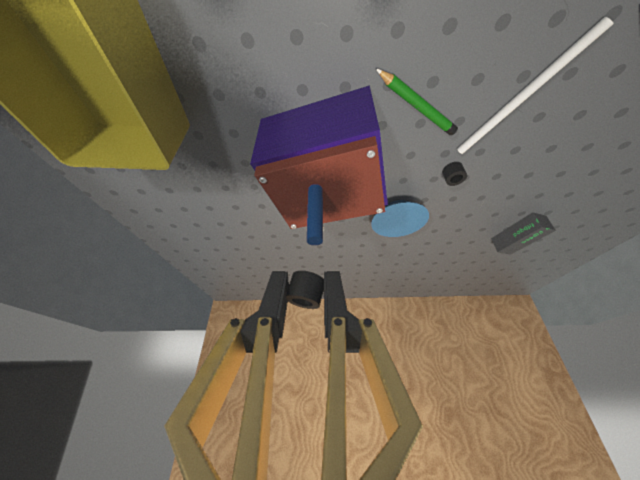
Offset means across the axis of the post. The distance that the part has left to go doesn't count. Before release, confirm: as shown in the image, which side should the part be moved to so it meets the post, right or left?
Right

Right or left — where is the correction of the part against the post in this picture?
Right

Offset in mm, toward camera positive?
3.3 mm

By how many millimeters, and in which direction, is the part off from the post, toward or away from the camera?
3.3 mm toward the camera

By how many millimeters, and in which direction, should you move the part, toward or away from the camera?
3.3 mm away from the camera

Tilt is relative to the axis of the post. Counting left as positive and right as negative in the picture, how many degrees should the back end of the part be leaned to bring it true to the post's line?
-13°

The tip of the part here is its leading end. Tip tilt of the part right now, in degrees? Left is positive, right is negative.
-13°

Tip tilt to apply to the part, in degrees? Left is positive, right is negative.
+13°
